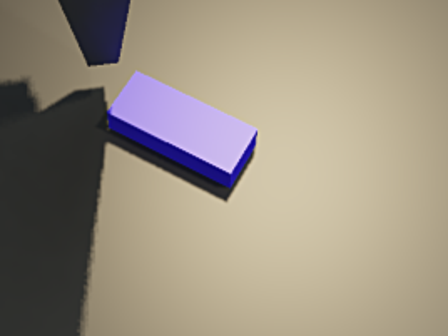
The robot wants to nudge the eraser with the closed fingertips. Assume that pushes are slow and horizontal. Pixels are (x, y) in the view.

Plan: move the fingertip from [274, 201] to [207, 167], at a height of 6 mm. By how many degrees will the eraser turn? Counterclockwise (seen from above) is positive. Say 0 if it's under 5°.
-10
